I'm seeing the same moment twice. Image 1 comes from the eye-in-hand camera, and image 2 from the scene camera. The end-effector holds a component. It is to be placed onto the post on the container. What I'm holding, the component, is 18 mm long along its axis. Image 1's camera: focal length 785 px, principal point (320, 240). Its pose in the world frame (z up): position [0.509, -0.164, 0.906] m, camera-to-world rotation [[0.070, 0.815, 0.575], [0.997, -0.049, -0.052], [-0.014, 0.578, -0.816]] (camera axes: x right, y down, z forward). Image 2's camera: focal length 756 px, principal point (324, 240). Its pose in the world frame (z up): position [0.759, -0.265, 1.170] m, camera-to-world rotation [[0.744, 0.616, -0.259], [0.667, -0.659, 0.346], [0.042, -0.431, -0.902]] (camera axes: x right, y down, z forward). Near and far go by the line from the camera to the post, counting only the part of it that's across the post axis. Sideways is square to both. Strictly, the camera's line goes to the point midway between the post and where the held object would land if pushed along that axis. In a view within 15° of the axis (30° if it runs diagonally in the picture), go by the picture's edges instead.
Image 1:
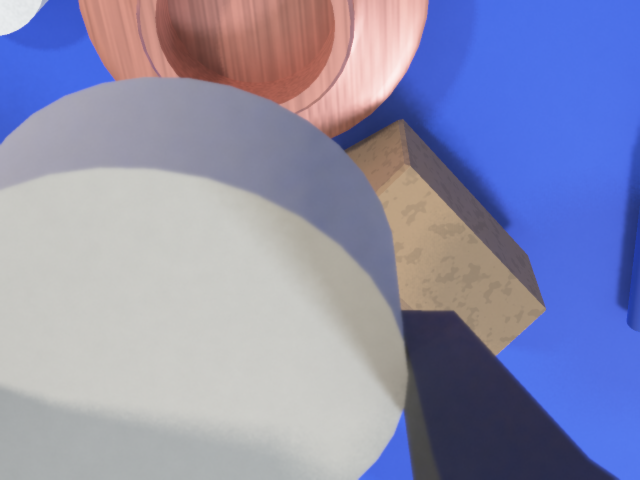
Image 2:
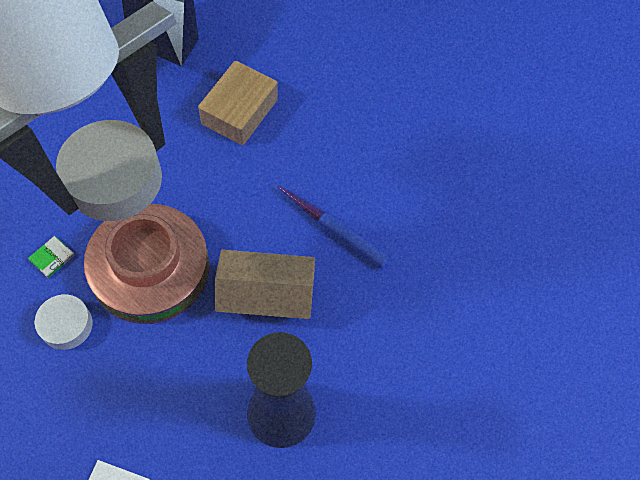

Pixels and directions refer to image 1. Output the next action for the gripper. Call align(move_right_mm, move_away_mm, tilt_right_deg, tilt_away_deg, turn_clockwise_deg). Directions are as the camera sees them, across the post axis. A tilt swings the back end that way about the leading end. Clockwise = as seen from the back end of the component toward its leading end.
align(-0.4, 0.0, 0, 0, 0)
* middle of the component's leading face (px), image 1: (186, 271)
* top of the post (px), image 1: (245, 27)
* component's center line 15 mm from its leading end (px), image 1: (162, 364)
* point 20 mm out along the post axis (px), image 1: (234, 68)
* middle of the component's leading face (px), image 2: (114, 179)
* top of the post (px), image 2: (140, 245)
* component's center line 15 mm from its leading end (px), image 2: (107, 163)
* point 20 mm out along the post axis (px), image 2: (134, 230)
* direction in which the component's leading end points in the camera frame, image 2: [-0.04, 0.43, 0.90]
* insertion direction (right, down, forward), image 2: [-0.04, 0.43, 0.90]
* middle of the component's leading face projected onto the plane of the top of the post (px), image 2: (141, 245)
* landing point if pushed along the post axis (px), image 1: (247, 28)

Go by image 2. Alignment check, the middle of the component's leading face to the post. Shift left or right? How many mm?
left, 0.4 mm
